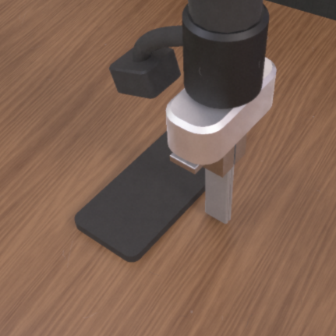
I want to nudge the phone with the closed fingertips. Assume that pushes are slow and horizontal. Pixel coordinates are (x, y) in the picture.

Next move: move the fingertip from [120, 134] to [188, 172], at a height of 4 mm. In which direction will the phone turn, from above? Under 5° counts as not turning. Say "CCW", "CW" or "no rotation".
CW
